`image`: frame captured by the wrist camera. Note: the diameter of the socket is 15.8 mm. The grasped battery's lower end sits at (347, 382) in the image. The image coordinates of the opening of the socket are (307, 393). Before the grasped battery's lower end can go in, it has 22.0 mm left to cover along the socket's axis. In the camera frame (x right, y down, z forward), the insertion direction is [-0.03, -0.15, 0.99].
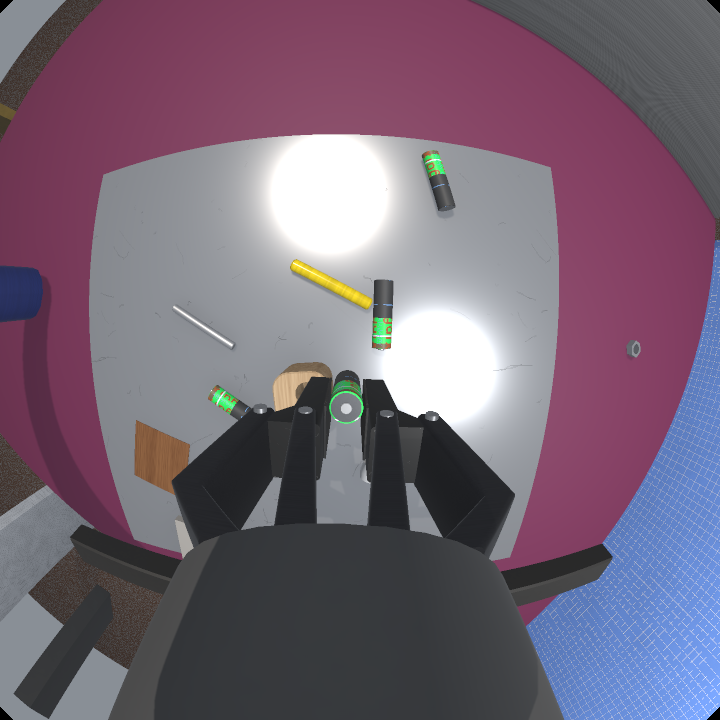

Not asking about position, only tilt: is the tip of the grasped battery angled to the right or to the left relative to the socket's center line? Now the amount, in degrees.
0°
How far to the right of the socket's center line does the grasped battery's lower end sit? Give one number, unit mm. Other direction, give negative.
26.6
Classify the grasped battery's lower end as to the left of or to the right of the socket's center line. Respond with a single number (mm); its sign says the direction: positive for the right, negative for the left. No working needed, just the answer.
26.6
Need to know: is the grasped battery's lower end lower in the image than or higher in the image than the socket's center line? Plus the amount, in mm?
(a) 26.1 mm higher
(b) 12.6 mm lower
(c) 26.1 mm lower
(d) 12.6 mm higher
d
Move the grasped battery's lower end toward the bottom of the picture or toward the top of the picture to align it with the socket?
Down
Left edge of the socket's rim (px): (295, 393)
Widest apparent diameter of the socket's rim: 24 px
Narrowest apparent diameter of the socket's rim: 23 px
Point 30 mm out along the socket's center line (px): (300, 407)
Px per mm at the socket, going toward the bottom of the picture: 1.5
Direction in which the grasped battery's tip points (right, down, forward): [-0.03, -0.14, 0.99]
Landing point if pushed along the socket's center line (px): (347, 374)
